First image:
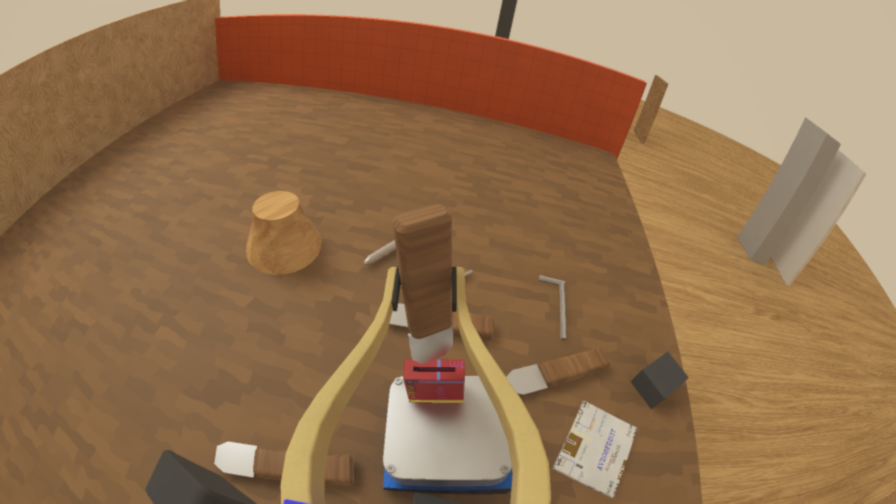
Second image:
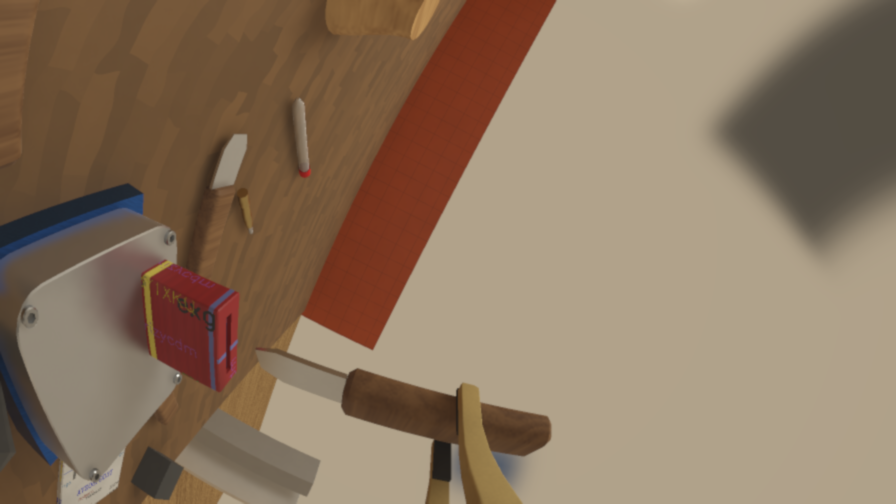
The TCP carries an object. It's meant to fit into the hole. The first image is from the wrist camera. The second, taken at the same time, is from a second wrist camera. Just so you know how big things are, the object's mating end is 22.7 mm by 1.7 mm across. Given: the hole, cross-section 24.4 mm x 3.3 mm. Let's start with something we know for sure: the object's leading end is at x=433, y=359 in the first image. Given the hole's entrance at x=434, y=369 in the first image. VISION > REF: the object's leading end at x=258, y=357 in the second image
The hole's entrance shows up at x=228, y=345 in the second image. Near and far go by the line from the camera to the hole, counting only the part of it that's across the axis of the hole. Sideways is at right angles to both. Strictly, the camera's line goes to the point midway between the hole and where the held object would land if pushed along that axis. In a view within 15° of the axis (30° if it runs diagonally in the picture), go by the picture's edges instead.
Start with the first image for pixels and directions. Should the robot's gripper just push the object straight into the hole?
No. Twist the object 25 deg clockwise, as seen from its rear end. Then push it straight in.

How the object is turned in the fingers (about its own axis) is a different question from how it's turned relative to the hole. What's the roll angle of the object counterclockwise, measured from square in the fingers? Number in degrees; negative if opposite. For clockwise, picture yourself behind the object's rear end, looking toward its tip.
25
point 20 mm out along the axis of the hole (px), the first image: x=432, y=351
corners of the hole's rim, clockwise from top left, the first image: x=412, y=366, x=455, y=367, x=455, y=372, x=412, y=371
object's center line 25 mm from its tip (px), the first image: x=430, y=333
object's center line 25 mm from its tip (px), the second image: x=329, y=385
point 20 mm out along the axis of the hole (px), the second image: x=281, y=367
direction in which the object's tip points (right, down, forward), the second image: [-0.95, -0.31, -0.10]
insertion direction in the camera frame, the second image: [-0.95, -0.31, -0.10]
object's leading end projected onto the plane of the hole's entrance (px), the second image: x=228, y=344
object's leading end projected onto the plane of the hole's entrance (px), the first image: x=434, y=369
